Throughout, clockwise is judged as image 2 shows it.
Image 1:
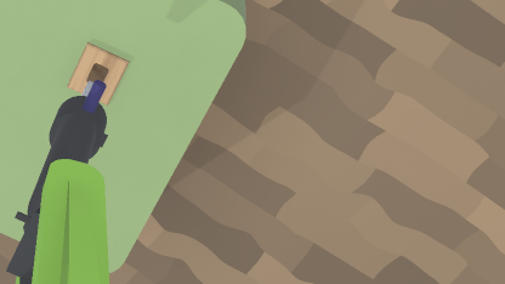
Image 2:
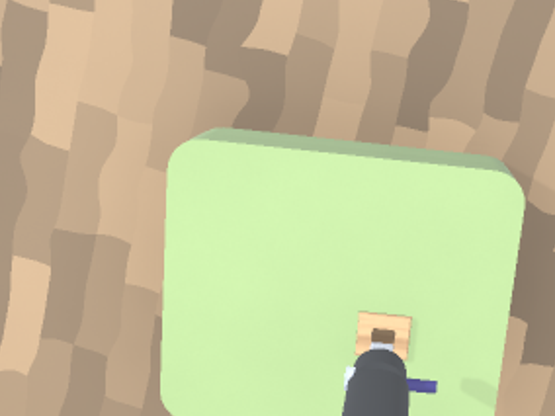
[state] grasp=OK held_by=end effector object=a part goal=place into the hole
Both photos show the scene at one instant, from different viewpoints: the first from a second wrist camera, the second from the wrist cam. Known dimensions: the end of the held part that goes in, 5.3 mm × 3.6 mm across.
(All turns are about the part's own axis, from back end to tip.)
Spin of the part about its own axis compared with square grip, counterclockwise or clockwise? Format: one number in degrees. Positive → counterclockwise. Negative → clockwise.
-7
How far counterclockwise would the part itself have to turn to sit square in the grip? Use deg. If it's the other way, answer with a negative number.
7
